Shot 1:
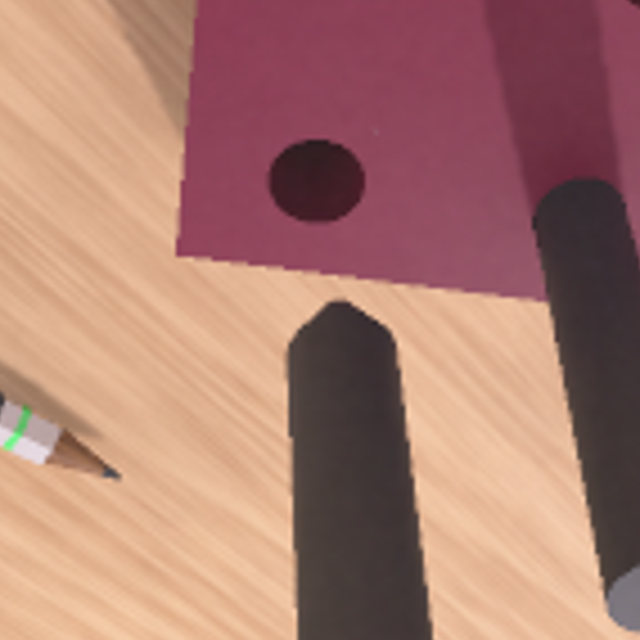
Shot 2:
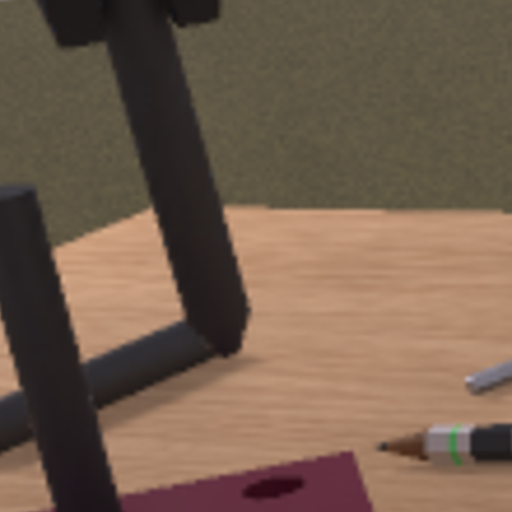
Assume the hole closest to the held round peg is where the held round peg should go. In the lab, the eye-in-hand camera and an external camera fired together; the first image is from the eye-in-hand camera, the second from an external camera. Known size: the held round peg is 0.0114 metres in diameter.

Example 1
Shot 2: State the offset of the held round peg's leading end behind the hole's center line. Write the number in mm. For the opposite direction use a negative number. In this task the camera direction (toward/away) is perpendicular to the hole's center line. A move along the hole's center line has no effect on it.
-1.5

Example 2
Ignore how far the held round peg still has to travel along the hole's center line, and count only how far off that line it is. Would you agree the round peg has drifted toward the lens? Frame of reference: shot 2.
Yes

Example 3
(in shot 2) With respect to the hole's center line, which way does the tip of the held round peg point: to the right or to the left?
Right

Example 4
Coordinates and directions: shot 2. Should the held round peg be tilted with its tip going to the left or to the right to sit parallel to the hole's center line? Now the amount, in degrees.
2.3 deg left
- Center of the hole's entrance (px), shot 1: (316, 182)
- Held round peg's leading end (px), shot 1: (338, 312)
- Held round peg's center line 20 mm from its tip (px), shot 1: (349, 446)
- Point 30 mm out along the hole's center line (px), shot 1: (317, 345)
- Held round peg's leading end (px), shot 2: (229, 354)
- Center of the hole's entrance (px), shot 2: (273, 487)
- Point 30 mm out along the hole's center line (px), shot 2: (235, 328)
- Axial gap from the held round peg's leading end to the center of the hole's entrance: 26.1 mm
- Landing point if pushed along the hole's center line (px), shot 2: (262, 492)
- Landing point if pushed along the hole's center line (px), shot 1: (335, 173)

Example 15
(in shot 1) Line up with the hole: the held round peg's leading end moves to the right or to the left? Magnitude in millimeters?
2.3 mm left

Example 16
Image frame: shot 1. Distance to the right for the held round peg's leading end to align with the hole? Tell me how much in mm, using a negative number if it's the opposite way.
-2.3
